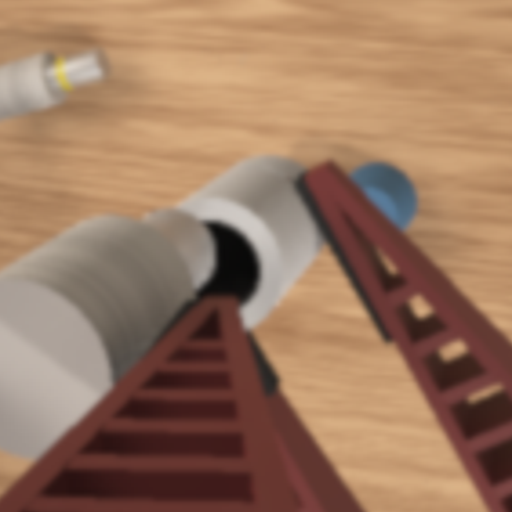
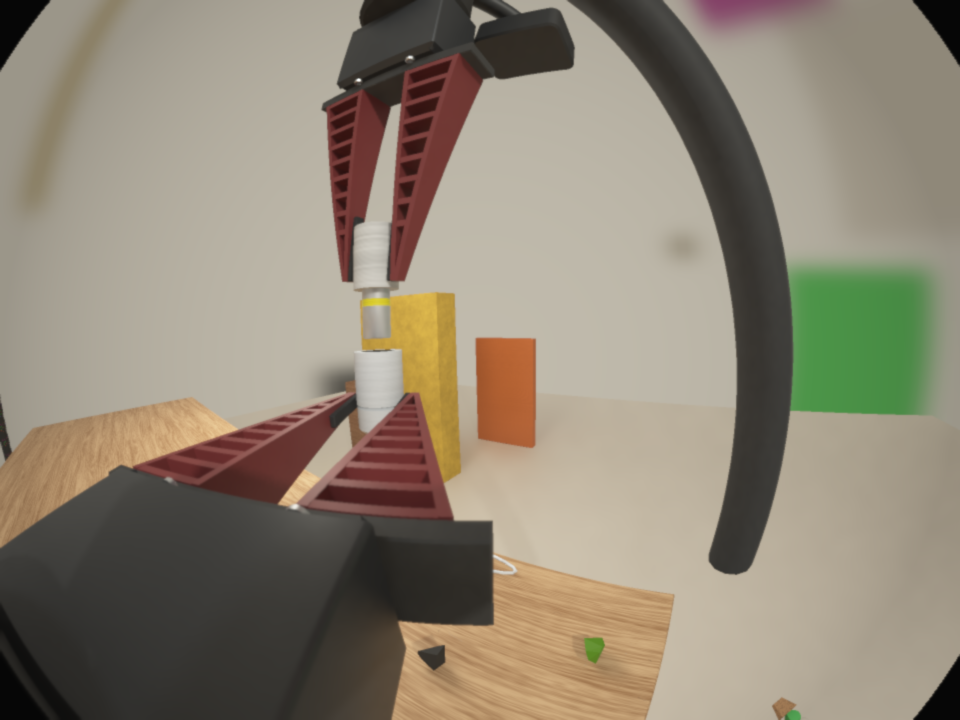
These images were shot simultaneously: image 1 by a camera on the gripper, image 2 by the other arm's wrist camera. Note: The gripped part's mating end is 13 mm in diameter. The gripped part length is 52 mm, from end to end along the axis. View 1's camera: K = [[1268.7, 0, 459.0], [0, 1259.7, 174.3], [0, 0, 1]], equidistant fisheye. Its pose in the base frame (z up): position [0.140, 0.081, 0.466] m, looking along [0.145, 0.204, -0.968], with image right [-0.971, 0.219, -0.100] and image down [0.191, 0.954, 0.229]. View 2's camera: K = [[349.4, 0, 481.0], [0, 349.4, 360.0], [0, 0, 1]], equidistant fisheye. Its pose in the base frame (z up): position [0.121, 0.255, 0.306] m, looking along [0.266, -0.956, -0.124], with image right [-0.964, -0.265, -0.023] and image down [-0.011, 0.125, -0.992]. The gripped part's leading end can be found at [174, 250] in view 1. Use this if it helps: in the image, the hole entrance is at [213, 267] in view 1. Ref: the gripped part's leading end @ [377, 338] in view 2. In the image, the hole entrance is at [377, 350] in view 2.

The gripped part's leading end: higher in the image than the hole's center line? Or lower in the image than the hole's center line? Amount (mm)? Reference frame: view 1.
Higher, 4 mm
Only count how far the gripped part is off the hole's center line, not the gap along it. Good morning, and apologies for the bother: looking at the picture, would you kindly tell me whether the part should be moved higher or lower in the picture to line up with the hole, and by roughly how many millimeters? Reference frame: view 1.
Lower, by 4 mm
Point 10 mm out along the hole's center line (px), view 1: [192, 286]
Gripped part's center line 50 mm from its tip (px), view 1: [28, 366]
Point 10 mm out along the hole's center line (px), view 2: [376, 328]
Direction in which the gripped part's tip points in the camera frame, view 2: [0.02, 1.00, 0.09]
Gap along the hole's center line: 5 mm
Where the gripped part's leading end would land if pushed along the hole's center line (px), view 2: [377, 350]
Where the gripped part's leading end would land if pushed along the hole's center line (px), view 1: [185, 240]
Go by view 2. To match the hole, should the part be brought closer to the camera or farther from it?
Closer
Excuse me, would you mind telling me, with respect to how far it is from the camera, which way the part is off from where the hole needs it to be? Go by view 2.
Too far from the camera
